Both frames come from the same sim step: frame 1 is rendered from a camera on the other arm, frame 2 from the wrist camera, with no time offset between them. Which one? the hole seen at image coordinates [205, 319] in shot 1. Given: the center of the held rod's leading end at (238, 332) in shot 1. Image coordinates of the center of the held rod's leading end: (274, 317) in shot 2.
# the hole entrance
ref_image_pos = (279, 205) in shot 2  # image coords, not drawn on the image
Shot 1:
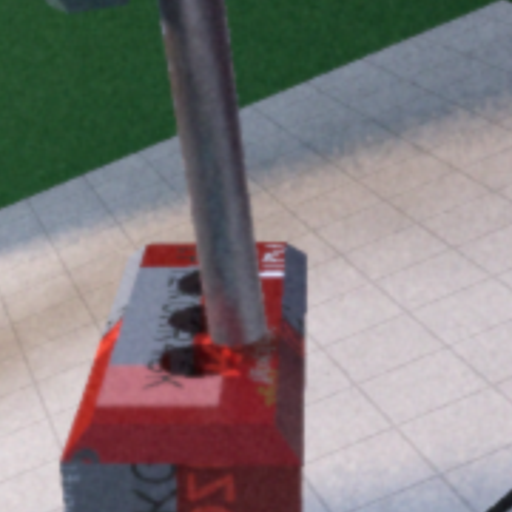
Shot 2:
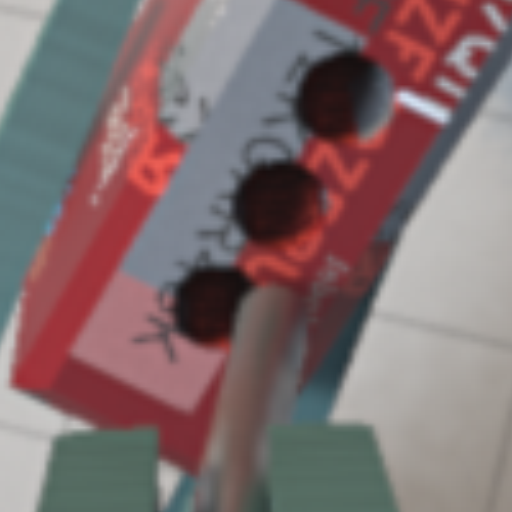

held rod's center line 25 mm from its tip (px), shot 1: (197, 42)
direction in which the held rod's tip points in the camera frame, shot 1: [0.18, 0.81, 0.56]
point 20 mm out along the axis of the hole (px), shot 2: (293, 319)
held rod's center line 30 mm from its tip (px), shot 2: (233, 509)
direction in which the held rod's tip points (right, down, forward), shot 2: [0.17, -0.40, 0.90]
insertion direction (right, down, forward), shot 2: [0.05, -0.42, 0.90]
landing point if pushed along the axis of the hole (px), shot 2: (273, 307)
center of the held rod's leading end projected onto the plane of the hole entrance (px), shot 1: (238, 351)

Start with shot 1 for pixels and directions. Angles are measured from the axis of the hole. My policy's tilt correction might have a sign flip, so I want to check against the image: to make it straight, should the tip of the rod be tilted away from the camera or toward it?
The tip should be tilted toward the camera.

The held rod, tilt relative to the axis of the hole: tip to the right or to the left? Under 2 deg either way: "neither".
right

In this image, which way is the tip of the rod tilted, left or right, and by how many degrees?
Right, 7 degrees

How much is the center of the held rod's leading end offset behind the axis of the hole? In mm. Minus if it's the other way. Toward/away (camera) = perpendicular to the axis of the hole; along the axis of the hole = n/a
-7

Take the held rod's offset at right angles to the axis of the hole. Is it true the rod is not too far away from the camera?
Yes

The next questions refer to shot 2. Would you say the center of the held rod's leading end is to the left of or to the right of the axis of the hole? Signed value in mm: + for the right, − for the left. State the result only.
-1

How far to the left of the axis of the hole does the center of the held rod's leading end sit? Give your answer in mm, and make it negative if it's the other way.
+1

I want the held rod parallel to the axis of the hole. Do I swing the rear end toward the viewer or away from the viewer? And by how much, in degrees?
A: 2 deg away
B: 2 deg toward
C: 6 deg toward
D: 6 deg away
A

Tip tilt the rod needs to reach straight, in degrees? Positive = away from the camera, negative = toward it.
-2°
